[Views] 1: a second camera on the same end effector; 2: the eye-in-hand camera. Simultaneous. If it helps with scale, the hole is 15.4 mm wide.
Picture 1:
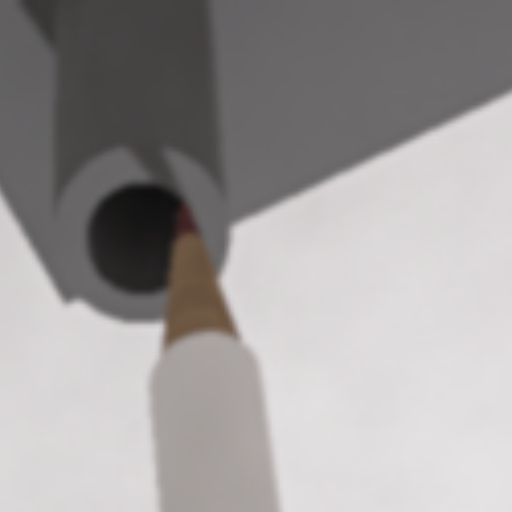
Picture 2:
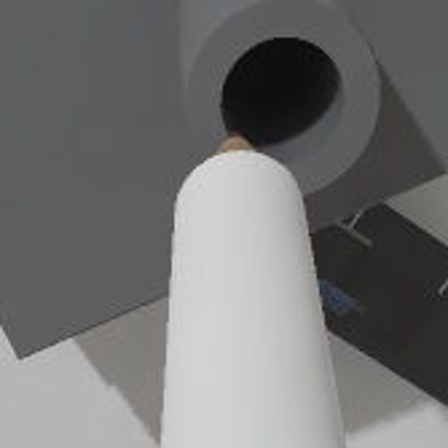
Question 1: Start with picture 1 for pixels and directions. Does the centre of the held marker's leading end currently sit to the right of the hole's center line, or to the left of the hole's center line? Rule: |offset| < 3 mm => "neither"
Right
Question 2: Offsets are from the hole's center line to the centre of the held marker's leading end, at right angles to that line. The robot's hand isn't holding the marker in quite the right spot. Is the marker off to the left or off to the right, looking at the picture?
It's off to the right.
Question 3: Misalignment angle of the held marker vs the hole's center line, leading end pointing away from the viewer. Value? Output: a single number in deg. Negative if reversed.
0
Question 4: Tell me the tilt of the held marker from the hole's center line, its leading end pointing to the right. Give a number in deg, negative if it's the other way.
-2
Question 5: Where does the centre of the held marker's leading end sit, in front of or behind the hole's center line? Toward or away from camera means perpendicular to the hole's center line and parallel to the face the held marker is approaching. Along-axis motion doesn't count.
In front
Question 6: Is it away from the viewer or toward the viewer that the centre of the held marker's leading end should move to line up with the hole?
Away
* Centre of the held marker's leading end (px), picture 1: (185,208)
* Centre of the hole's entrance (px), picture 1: (142,241)
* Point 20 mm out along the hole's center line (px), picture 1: (145,344)
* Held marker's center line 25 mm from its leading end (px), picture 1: (200,340)
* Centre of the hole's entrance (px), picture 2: (282,102)
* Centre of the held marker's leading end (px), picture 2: (234,137)
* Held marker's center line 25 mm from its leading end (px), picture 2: (238,195)
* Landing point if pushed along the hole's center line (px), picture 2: (234,137)
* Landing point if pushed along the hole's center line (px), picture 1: (184,208)
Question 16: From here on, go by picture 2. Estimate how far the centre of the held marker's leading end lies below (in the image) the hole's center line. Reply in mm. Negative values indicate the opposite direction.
4
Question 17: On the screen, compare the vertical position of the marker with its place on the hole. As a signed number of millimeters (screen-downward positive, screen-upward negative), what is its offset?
+4 mm
